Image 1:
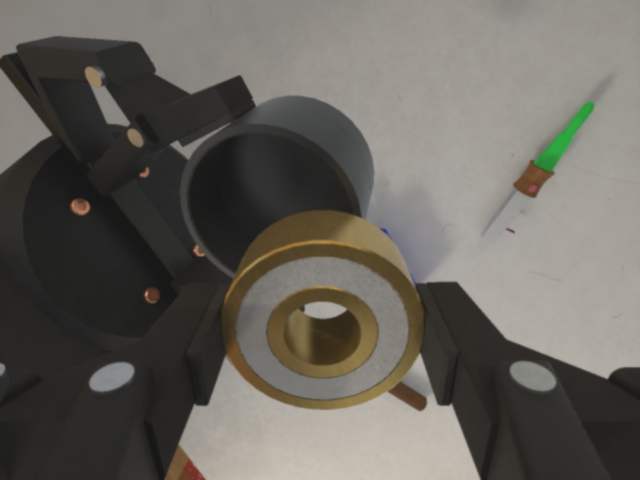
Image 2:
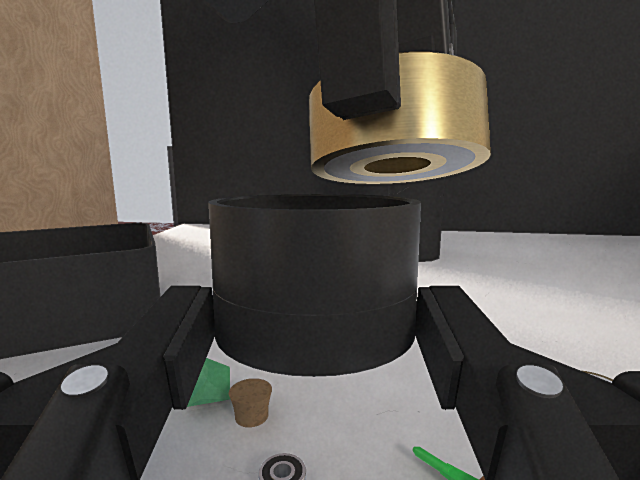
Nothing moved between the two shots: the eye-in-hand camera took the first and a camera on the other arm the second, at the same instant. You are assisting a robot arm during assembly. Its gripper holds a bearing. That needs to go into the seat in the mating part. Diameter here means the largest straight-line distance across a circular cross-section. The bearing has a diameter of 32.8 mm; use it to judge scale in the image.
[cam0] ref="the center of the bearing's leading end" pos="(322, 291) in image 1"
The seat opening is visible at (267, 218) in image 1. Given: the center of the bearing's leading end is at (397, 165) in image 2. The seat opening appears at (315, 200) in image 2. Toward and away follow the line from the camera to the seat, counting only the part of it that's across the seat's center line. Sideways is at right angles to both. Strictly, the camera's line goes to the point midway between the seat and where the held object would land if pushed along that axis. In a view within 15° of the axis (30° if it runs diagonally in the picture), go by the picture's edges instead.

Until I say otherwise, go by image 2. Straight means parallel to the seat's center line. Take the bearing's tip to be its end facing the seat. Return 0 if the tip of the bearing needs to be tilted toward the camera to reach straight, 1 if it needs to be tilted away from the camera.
1
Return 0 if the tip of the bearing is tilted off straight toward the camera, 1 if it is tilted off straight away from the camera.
0
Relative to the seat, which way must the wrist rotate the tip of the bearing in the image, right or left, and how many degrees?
Left, 3 degrees
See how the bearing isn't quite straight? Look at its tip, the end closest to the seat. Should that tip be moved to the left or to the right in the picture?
Left
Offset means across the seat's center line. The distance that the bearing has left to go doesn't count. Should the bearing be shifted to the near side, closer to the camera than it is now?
Yes
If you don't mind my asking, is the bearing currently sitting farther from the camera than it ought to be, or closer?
farther
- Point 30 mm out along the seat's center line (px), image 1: (194, 324)
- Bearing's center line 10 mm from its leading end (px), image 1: (322, 322)
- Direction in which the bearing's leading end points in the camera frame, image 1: [0.01, -0.40, 0.92]
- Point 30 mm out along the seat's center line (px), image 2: (314, 18)
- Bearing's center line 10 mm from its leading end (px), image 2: (394, 114)
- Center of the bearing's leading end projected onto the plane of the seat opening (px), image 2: (395, 197)
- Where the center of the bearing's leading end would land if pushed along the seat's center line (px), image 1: (329, 272)
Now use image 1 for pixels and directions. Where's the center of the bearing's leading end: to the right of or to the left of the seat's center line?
Right
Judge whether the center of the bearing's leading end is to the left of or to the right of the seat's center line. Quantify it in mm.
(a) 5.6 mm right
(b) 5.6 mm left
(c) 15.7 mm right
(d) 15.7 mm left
c
